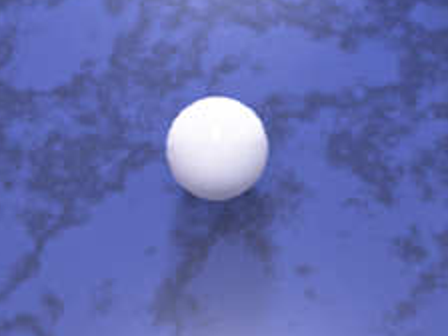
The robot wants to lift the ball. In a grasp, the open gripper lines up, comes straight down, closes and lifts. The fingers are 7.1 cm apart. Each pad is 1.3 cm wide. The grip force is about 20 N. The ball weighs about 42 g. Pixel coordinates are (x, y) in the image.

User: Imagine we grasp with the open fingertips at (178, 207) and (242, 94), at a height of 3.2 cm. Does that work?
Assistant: Yes.
